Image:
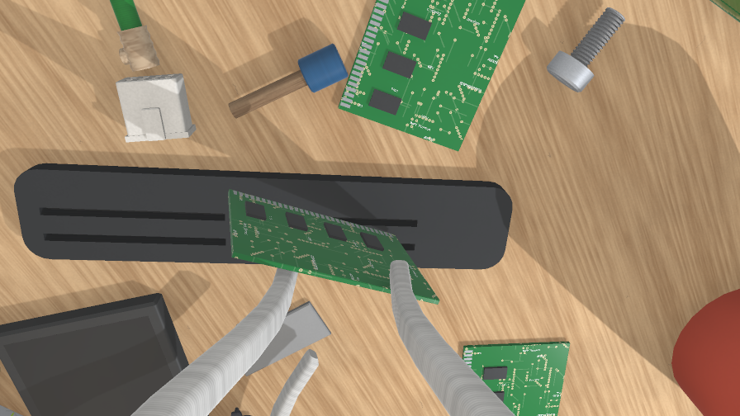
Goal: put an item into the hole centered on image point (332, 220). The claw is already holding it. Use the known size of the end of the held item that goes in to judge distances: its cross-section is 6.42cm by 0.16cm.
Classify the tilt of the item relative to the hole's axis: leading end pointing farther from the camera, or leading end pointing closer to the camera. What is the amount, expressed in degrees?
closer, 0.5 degrees
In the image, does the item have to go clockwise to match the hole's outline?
No.
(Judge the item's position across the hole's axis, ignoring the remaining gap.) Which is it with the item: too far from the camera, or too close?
Too close to the camera, 5.6 mm.
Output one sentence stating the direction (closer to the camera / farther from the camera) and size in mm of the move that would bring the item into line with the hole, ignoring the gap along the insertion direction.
Move it 5.6 mm farther from the camera.
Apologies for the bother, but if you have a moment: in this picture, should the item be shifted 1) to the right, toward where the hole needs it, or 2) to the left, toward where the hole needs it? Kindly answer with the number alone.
1
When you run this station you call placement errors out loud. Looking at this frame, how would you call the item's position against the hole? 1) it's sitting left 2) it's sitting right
1
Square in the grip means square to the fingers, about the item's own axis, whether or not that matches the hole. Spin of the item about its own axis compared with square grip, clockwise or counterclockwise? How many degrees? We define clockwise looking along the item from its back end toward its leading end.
clockwise, 18.4 degrees
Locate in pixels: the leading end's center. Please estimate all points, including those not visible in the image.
(315, 214)
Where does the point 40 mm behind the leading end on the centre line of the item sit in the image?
(337, 266)
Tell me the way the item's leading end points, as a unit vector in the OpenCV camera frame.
[-0.26, -0.38, 0.89]
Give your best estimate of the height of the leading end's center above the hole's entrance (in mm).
7.5 mm
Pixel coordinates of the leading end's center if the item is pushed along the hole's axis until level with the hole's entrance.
(316, 207)
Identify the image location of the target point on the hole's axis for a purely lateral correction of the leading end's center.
(332, 228)
